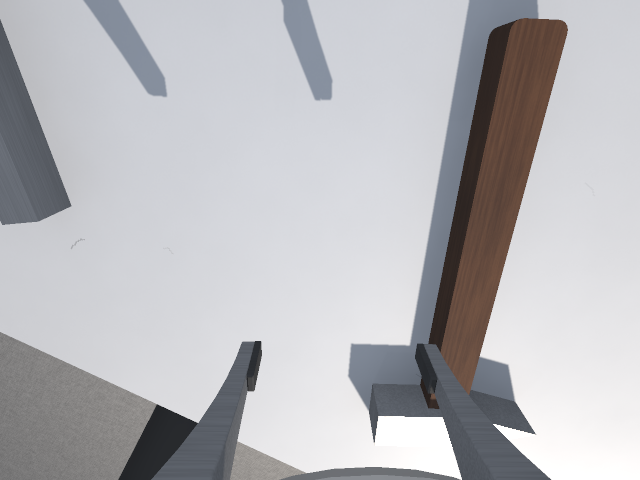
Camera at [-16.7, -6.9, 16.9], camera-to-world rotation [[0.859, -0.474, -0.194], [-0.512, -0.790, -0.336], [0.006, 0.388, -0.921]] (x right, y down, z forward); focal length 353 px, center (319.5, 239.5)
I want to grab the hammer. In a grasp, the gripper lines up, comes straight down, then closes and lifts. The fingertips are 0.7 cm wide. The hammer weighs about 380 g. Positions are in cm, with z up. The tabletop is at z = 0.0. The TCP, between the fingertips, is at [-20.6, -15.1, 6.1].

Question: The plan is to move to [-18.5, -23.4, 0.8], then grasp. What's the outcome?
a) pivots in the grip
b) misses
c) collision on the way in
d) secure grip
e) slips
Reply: d

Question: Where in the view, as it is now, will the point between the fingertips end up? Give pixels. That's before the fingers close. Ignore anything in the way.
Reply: [434, 369]

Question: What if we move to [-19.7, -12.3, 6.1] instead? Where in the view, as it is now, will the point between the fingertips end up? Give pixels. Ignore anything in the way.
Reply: [322, 282]

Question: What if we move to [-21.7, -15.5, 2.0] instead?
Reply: [319, 307]

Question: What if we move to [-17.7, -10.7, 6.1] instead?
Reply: [350, 216]

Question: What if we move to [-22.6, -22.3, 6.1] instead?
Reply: [379, 472]

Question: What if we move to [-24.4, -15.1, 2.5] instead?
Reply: [268, 332]

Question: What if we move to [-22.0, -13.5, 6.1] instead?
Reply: [286, 333]

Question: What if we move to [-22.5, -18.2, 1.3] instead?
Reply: [332, 342]

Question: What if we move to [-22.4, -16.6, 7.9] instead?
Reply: [318, 432]
